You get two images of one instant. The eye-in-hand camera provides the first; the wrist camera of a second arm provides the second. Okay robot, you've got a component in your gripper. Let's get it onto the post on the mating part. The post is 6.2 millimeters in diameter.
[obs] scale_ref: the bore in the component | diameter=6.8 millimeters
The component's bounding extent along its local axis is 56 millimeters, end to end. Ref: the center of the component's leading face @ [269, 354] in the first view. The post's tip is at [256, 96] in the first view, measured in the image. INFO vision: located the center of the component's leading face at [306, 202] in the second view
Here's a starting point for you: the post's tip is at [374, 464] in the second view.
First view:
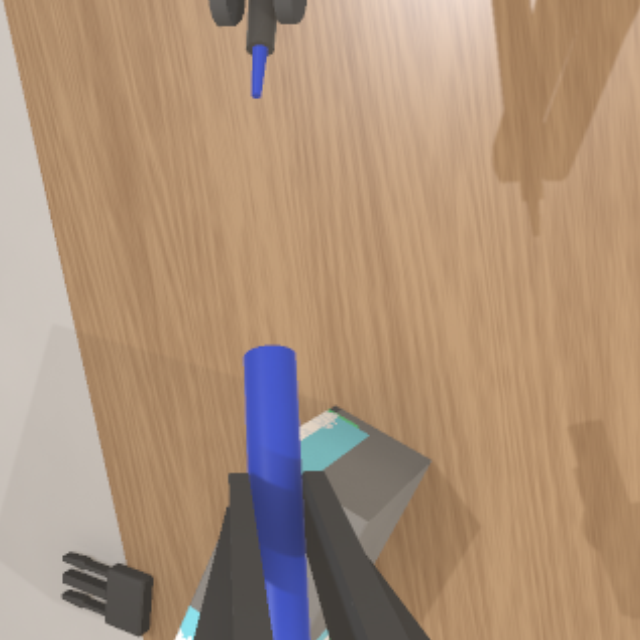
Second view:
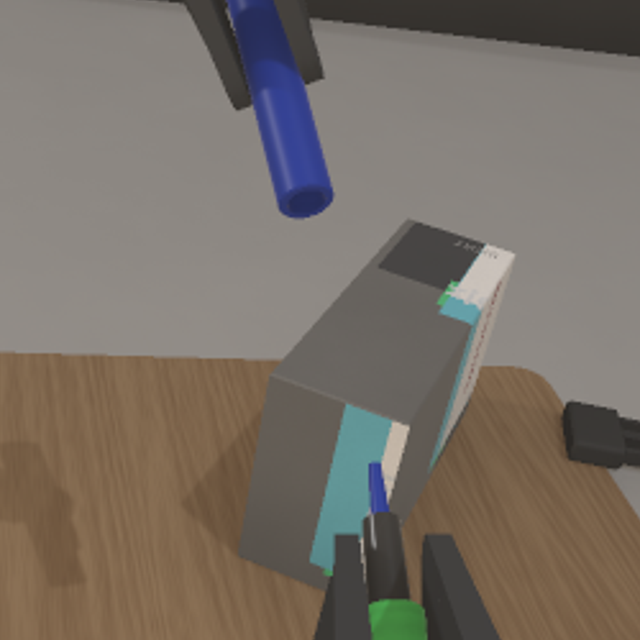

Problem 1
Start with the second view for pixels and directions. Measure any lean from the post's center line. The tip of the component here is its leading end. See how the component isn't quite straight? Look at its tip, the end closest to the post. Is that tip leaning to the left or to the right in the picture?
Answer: Right
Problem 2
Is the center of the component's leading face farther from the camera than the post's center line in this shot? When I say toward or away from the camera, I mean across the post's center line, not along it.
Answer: no
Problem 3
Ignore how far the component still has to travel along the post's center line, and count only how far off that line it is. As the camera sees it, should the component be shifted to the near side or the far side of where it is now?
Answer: the far side
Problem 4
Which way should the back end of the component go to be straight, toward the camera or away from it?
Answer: Away from the camera, by 10°.
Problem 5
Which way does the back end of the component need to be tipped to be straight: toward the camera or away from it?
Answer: The back end needs to be tipped away from the camera.
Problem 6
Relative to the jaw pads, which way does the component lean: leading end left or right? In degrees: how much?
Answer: 0 degrees
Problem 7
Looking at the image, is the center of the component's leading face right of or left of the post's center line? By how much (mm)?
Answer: 7 mm left
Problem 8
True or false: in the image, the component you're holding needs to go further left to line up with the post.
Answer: False
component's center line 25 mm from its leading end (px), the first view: [275, 483]
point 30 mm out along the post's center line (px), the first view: [244, 246]
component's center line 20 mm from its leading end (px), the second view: [281, 107]
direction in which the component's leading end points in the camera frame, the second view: [0.22, 0.93, -0.31]
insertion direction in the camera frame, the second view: [0.06, 0.88, -0.46]
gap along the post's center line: 51 mm
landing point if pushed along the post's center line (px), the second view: [328, 462]
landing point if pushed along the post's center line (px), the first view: [289, 89]
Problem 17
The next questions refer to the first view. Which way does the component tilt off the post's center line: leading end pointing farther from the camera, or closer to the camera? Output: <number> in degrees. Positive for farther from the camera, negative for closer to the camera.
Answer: 11
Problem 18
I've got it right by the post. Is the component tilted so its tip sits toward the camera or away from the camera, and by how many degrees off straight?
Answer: Tip away from the camera, 11°
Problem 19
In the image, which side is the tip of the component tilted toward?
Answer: Left
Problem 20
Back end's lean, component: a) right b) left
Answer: a
